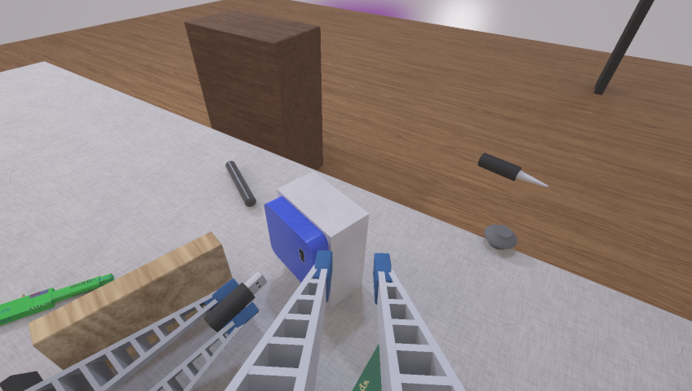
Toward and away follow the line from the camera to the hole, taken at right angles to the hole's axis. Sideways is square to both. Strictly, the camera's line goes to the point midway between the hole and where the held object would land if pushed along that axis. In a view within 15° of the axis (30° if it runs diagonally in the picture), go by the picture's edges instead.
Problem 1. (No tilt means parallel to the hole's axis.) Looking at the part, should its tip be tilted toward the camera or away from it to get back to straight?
away
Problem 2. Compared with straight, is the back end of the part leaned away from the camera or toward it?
Away from the camera
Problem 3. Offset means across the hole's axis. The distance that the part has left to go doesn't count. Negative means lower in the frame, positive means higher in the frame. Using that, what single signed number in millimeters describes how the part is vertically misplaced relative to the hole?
+1.5 mm
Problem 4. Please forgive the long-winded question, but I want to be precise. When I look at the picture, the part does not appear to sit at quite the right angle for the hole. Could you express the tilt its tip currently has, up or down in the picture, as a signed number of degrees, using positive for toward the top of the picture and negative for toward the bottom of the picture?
+12°
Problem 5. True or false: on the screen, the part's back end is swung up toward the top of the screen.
False
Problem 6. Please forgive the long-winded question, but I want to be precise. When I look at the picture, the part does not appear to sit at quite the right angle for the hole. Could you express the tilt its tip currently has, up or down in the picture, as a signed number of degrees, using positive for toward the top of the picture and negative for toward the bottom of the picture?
+12°
